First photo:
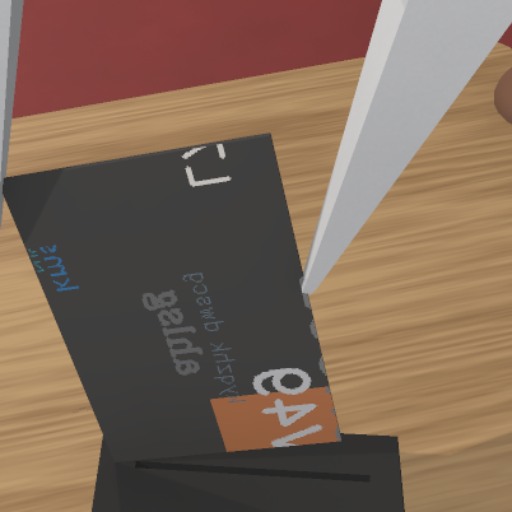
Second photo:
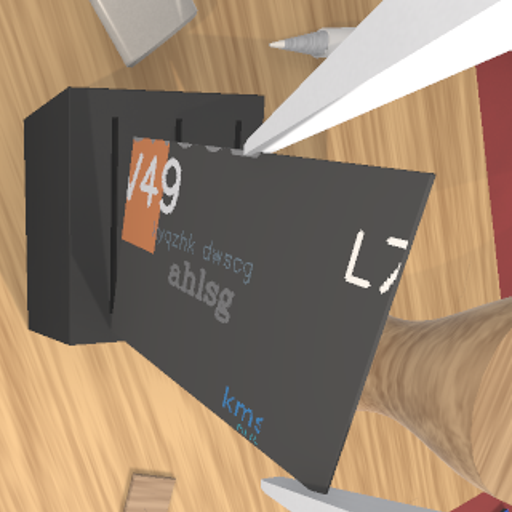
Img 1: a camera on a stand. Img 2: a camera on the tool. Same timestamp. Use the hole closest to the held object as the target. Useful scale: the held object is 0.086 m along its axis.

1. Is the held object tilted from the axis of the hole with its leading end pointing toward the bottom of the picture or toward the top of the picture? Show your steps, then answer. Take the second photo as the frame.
Leading end at (122,240)
50 mm back along its center line: (230,291)
If it were straight, that would be at (238,234)
The difference has a component of 56.9 px toward the bottom of the picture
At about 4.95 px/mm, that's 56.9 / 4.95 = 11.5 mm
Its rear end leans asin(11.5 / 50) = 13° that way, so its leading end points toward the top of the picture
Final answer: Up

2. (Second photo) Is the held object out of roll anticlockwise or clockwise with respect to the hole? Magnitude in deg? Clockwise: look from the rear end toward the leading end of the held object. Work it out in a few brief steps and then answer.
Across its leading end, its midline runs from (112,325) to (134,142)
Matched to the hole, that would run from (112,325) to (134,142)
So it's rolled about 0°
Final answer: 0°
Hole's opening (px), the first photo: (251,471)
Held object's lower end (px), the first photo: (225,451)
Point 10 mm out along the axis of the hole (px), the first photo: (252,443)
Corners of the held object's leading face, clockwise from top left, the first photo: (120,459), (335,439), (335,442), (120,462)
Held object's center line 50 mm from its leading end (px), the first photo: (174,295)
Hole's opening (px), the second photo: (114,218)
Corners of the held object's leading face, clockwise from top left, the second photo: (132,142), (136,142), (113,325), (110,325)
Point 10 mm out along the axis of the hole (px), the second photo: (130,216)
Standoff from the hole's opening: 6.3 mm
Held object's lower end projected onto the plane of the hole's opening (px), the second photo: (112,240)
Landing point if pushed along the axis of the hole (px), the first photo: (224,468)
